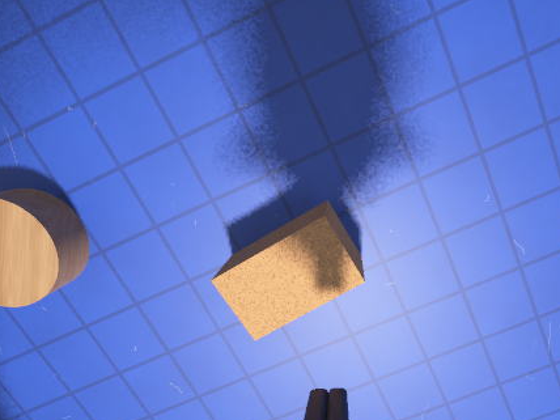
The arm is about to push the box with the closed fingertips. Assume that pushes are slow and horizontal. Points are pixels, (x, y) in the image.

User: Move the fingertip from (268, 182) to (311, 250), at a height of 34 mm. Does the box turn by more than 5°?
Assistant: Yes
